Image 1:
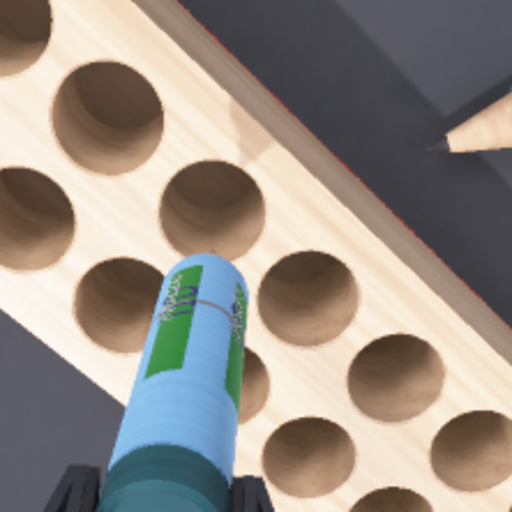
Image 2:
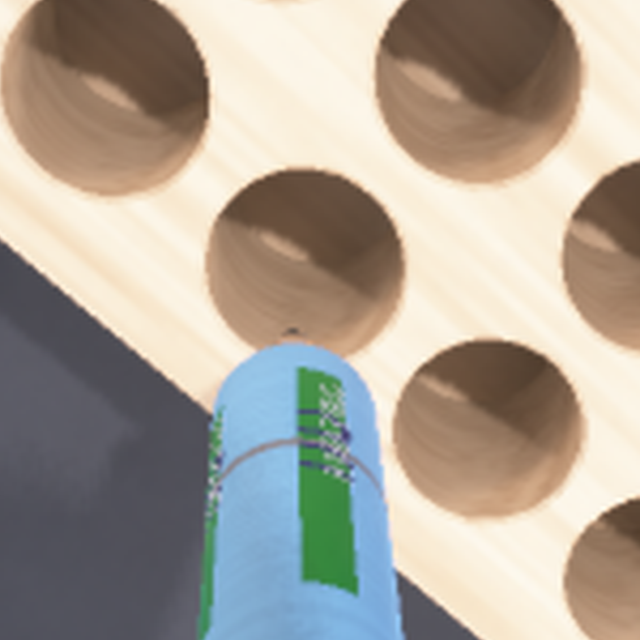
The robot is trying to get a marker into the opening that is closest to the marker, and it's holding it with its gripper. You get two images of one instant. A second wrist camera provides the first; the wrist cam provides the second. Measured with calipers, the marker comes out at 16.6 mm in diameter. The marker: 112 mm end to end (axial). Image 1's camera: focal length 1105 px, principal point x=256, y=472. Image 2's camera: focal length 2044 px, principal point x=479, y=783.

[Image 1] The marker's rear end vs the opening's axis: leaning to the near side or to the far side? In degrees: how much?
near side, 1°
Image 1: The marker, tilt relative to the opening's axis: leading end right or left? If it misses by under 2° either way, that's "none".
right
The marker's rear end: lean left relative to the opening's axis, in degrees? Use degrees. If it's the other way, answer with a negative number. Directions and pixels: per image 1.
3
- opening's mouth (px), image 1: x=212, y=214
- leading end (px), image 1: x=213, y=254
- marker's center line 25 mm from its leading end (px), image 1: x=205, y=295
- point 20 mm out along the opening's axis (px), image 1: x=212, y=242
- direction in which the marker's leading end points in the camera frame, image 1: [0.02, -0.49, 0.87]
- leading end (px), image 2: x=293, y=335
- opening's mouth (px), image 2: x=304, y=270
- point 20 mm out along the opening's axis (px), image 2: x=297, y=323
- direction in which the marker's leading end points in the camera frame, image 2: [-0.09, -0.53, 0.84]
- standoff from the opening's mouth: 26 mm
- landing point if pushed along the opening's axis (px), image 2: x=303, y=267
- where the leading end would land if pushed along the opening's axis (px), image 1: x=213, y=216
